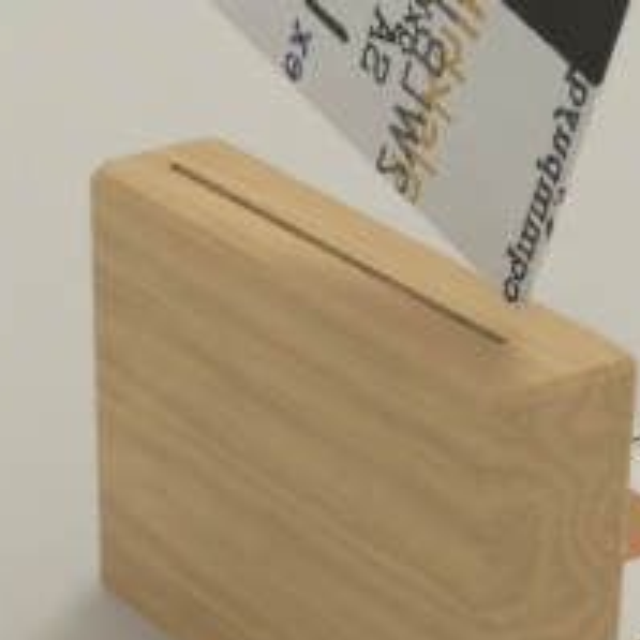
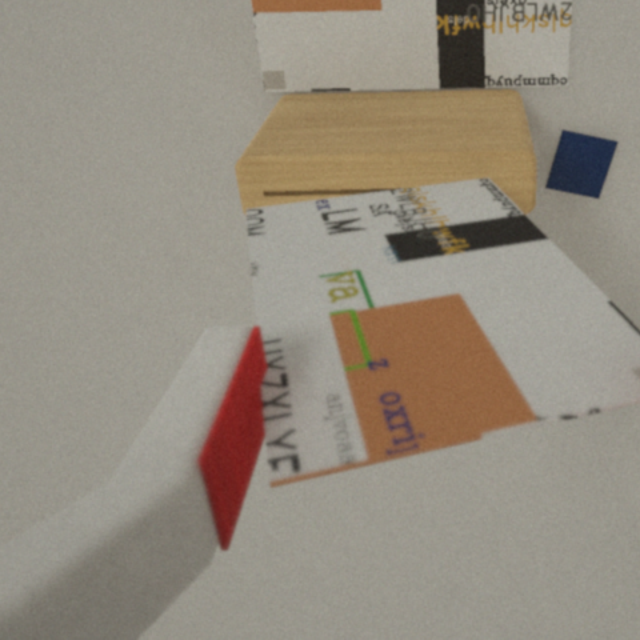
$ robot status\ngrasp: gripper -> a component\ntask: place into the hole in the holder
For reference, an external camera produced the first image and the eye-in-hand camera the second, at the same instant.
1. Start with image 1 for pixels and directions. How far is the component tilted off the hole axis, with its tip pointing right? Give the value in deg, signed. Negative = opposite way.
-13
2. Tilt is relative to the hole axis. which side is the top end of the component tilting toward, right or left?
right
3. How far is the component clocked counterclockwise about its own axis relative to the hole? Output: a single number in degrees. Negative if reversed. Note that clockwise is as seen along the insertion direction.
0
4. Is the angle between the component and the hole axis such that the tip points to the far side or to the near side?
Far side
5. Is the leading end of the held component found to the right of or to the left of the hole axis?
Right
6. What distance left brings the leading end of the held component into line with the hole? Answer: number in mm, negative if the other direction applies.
2.6
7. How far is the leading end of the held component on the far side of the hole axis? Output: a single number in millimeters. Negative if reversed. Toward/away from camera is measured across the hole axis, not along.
2.5
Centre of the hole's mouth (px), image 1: x=326, y=248
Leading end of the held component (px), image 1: x=356, y=146
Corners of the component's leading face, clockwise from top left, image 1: x=211, y=5, x=219, y=4, x=515, y=302, x=507, y=304
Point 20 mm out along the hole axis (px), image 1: x=330, y=44
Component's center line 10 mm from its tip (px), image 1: x=382, y=55
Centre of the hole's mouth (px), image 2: x=379, y=191
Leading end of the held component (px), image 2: x=372, y=194
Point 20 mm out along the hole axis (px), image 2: x=370, y=231
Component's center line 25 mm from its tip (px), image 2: x=395, y=237
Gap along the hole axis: 9.2 mm
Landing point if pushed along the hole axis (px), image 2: x=376, y=177
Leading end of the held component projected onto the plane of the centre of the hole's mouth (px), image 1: x=354, y=238
